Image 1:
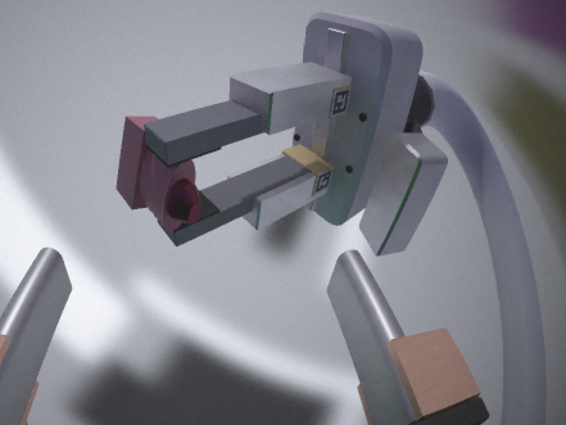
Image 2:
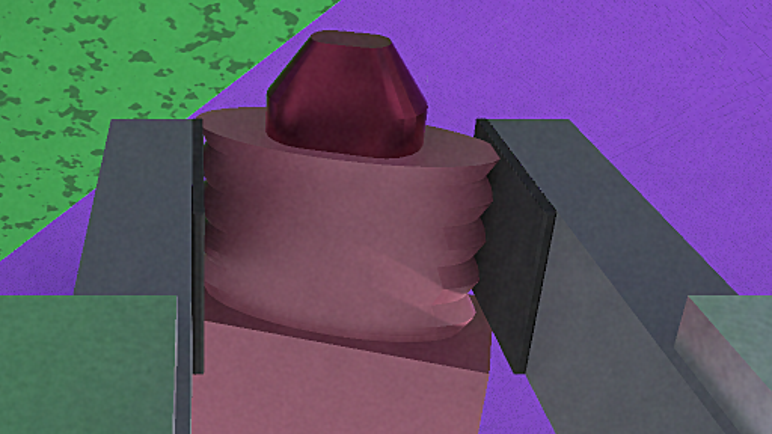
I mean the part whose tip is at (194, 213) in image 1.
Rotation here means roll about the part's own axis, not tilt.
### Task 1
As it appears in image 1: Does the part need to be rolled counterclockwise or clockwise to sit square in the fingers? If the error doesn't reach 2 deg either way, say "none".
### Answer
counterclockwise
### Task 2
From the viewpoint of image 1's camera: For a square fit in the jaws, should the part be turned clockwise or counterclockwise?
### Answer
counterclockwise
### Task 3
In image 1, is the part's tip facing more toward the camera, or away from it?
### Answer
toward
